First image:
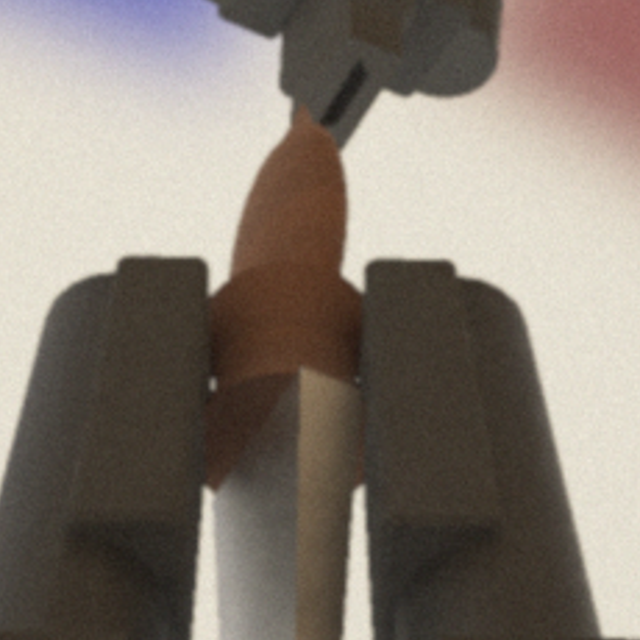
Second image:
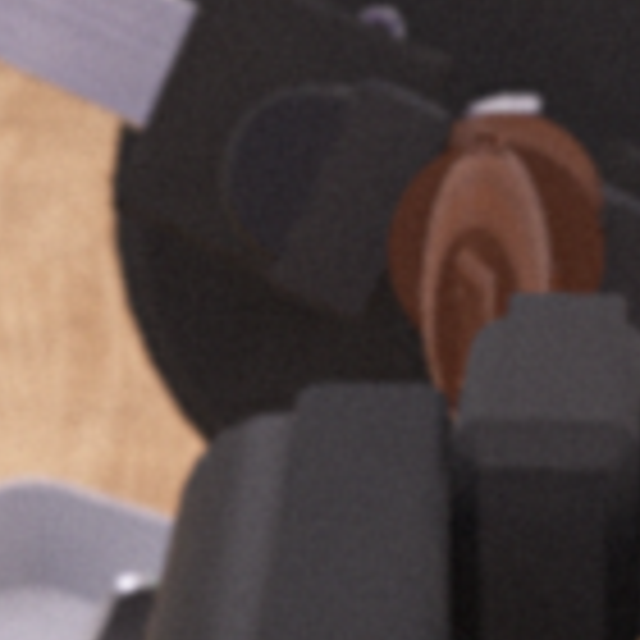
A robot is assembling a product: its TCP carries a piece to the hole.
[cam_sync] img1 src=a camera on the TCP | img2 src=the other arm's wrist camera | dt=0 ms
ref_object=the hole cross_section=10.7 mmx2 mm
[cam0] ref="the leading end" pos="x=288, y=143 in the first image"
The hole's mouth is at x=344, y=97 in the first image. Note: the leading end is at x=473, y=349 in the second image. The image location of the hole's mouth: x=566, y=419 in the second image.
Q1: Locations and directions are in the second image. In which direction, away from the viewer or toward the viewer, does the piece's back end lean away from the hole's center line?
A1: away
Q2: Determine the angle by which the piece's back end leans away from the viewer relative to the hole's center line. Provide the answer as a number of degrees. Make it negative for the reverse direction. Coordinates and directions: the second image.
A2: +7
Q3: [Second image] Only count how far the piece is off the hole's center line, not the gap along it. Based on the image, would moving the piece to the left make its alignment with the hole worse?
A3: Yes
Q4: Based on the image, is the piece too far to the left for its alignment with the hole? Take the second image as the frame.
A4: Yes
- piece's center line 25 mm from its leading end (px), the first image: x=286, y=299
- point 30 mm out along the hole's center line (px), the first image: x=341, y=300
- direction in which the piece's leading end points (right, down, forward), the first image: [0.01, -0.61, 0.79]
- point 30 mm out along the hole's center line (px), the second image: x=589, y=251
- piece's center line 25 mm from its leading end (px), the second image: x=493, y=266
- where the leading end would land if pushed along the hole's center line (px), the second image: x=457, y=416
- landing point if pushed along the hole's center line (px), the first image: x=291, y=76
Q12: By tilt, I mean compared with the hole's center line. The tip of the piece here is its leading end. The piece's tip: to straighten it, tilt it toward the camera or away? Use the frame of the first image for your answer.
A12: Toward, by 7°.
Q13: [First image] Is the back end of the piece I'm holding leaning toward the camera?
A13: Yes.
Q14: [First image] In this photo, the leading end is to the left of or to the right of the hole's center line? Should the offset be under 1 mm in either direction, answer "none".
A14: left
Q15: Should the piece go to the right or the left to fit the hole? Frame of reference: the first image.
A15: It should go to the right.
